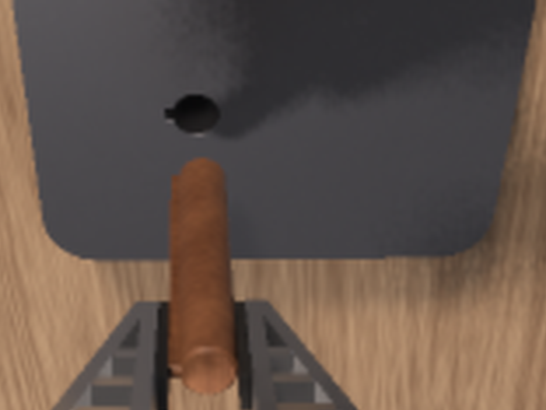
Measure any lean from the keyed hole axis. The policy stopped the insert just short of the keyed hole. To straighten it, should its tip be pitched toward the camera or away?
Its tip should be pitched toward the camera.
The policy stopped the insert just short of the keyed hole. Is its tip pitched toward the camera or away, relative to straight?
Its tip is pitched away from the camera.
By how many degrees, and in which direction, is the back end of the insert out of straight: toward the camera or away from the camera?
9.5°, toward the camera
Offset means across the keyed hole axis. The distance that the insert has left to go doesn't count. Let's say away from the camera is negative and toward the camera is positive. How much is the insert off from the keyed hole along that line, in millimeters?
-1.9 mm
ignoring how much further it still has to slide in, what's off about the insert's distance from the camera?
it's too far
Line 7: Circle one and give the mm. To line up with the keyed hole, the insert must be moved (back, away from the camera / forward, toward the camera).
Forward, toward the camera, 1.9 mm
